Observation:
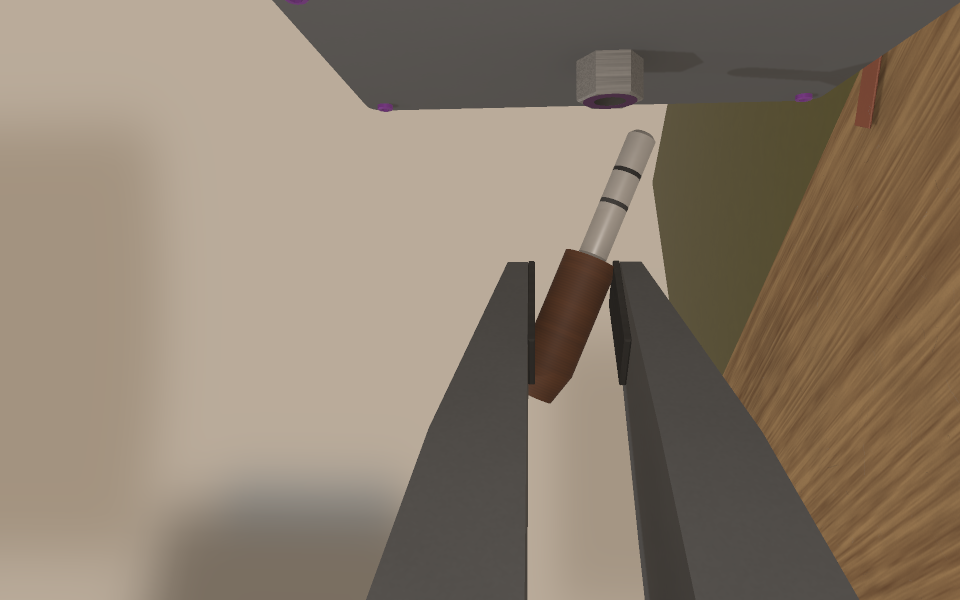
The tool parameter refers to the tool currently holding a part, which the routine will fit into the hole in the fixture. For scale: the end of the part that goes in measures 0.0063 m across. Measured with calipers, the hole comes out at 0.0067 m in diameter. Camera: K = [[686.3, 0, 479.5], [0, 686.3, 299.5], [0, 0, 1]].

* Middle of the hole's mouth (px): [609, 101]
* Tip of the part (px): [643, 134]
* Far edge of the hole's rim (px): [610, 105]
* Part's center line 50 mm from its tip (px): [555, 344]
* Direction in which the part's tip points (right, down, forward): [0.39, -0.92, 0.03]
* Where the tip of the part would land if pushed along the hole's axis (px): [643, 107]

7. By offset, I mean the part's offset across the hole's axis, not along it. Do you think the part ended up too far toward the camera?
No

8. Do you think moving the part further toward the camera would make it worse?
No

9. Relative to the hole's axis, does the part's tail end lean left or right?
Left

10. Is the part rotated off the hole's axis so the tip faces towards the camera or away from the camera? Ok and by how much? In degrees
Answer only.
Away, 7°

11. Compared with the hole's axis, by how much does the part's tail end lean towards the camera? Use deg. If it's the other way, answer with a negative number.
7
